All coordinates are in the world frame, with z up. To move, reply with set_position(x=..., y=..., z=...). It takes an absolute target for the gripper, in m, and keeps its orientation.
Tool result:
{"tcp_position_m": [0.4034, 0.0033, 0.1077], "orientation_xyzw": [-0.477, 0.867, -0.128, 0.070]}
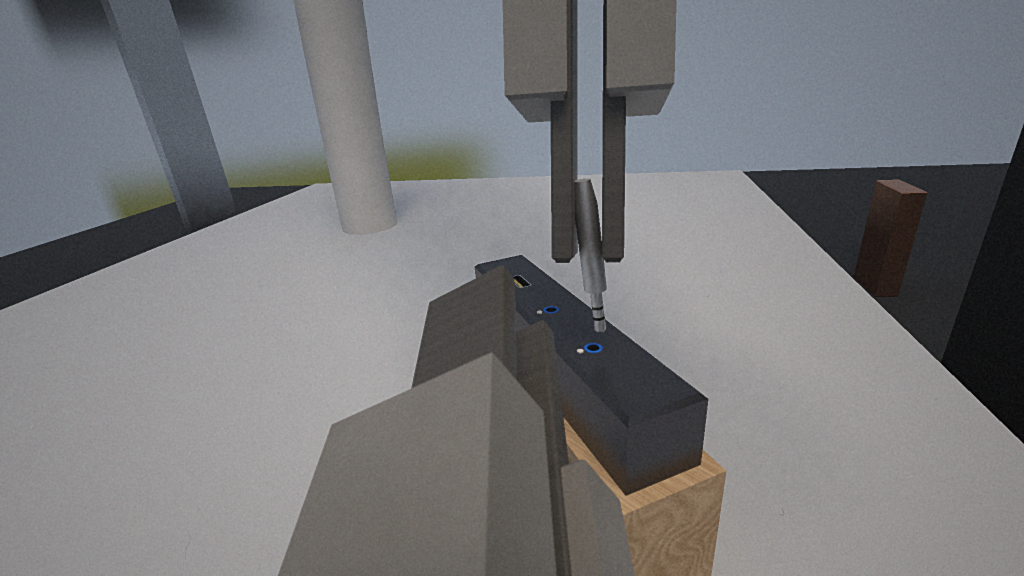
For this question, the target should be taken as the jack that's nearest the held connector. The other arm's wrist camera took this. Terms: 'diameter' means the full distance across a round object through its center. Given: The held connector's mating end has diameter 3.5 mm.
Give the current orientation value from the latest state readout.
[-0.477, 0.867, -0.128, 0.070]

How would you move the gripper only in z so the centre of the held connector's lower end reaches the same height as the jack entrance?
set_position(x=0.4034, y=0.0033, z=0.1001)

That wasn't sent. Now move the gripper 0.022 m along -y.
set_position(x=0.4034, y=-0.0187, z=0.1077)
